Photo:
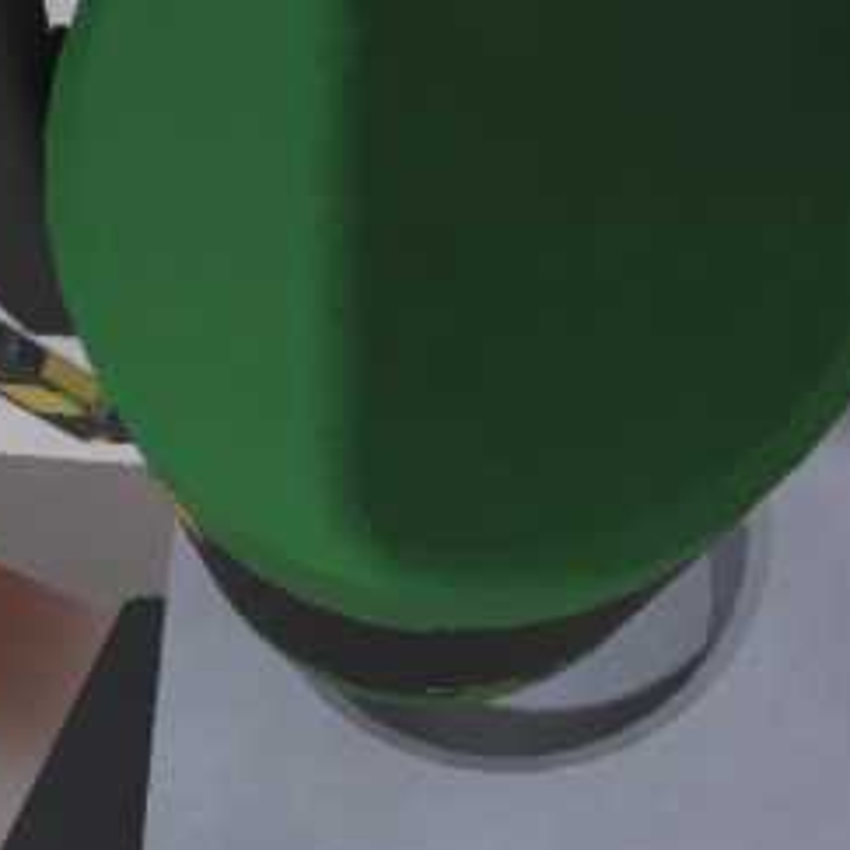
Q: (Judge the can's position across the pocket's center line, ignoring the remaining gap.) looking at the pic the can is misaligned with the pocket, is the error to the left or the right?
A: to the left

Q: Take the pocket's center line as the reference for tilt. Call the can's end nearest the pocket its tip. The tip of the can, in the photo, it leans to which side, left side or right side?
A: left

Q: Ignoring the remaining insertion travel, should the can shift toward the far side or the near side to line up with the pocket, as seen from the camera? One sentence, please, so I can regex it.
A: It should shift toward the far side.

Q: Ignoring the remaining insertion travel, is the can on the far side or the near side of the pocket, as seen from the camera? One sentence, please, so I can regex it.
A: It is on the near side.

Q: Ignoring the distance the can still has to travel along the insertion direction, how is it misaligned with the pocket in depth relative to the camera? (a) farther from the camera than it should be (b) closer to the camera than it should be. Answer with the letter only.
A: b

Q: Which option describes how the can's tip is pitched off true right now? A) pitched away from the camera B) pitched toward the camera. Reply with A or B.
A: A

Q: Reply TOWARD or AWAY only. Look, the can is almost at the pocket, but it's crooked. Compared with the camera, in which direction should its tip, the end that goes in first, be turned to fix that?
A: TOWARD

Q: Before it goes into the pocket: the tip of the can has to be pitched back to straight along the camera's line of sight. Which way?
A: Toward the lens
